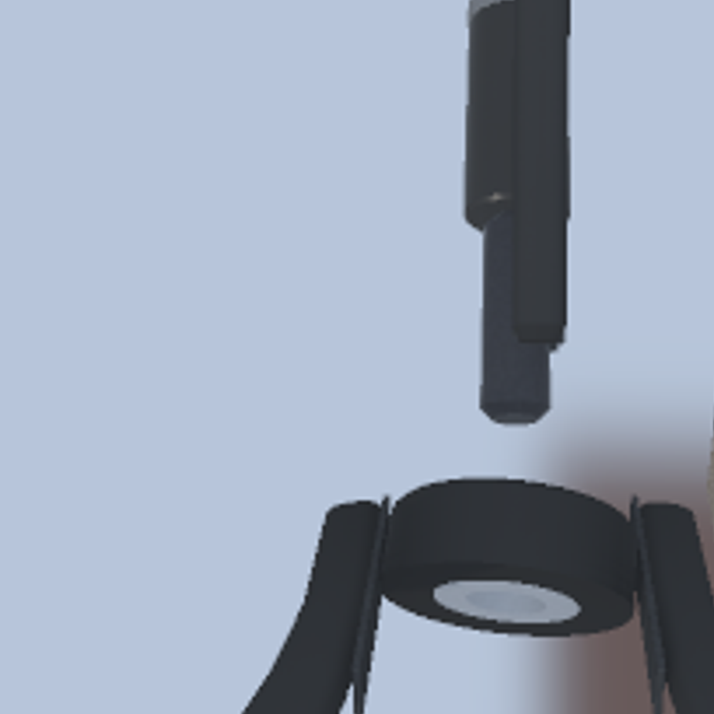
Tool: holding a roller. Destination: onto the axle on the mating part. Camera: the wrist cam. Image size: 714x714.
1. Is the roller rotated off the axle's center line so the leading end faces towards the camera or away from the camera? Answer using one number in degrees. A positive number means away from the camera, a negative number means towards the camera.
10

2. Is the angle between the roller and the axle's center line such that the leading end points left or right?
Right

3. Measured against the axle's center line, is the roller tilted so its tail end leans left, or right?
Left

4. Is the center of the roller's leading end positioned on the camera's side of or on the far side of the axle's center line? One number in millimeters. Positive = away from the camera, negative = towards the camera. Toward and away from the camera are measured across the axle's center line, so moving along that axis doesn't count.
-1.4

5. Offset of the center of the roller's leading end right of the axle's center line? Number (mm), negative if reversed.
0.1
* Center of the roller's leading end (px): [514, 521]
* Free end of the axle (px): [515, 419]
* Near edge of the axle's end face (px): [515, 413]
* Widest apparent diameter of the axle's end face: 49 px
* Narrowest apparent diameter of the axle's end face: 12 px
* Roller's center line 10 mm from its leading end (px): [506, 601]
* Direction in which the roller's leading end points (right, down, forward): [0.09, -0.81, 0.58]
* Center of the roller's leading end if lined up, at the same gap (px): [514, 523]
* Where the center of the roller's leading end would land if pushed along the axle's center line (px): [515, 417]
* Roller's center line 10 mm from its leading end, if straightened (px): [514, 604]
